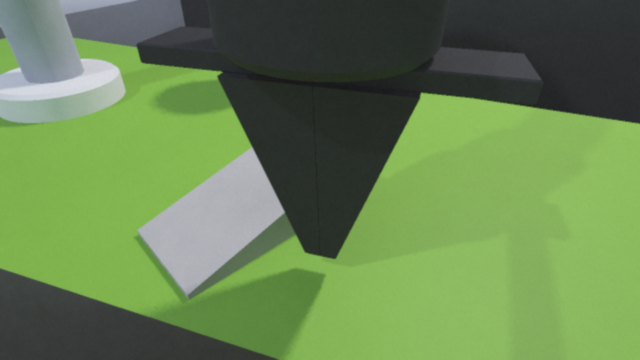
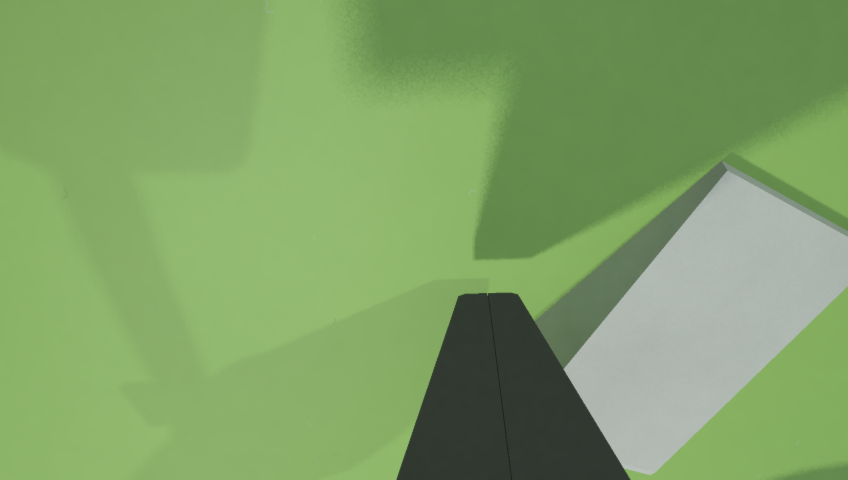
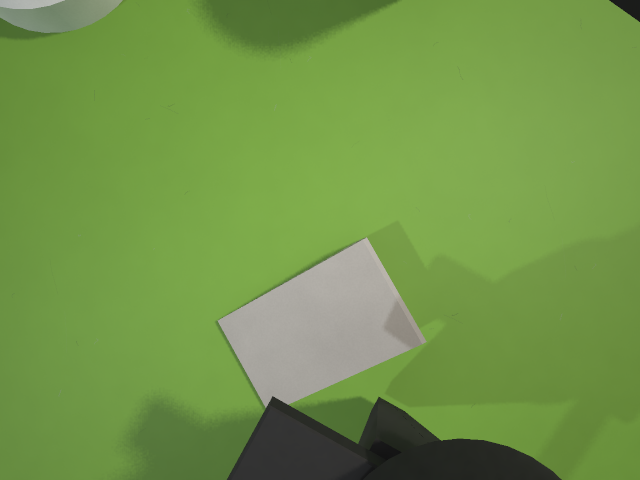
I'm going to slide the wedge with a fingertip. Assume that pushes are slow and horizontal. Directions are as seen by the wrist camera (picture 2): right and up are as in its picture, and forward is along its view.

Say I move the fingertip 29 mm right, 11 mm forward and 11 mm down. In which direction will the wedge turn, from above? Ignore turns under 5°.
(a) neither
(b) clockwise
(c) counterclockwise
a
